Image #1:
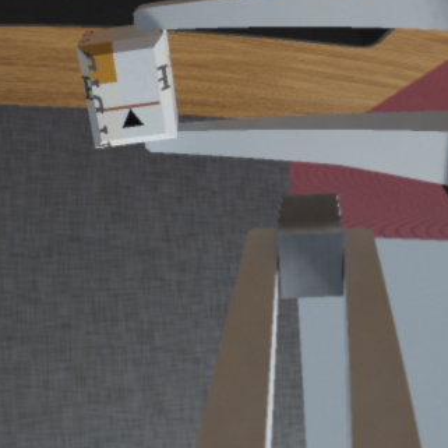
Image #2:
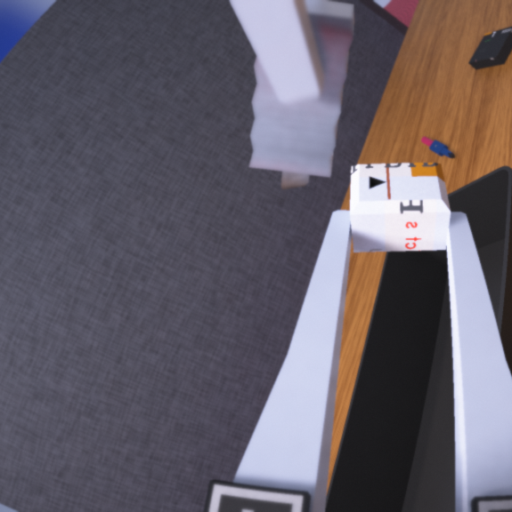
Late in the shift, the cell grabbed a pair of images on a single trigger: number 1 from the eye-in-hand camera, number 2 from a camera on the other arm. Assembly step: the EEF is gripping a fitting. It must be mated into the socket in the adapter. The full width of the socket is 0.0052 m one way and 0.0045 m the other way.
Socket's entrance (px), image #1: x=132, y=120
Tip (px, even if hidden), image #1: x=310, y=215
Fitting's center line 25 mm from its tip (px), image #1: x=310, y=260
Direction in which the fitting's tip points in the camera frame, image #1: [0.09, -0.39, 0.92]
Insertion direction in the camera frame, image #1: [-0.06, -0.56, 0.82]
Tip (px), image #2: x=291, y=184
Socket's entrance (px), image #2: x=375, y=182
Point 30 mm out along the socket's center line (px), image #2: x=370, y=75
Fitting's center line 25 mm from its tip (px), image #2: x=308, y=25
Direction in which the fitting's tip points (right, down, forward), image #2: [-0.16, 0.74, 0.65]
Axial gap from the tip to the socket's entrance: 29.4 mm
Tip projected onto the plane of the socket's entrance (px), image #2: x=314, y=295
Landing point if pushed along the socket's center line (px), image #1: x=291, y=155

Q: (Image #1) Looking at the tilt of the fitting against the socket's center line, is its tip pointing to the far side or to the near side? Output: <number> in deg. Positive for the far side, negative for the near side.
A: +12

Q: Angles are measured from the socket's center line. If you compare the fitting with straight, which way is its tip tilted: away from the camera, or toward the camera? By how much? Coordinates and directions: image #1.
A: Away from the camera, 12 degrees

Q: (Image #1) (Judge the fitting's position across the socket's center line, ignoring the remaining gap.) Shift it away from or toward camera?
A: Toward

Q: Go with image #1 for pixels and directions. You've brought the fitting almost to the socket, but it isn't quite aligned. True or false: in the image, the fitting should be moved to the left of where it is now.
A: True

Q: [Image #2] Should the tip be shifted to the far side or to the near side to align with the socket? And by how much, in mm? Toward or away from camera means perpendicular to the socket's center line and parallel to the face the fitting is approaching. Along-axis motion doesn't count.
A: Far side, 33.0 mm

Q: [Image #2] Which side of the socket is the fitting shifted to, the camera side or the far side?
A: The camera side, 33.0 mm.
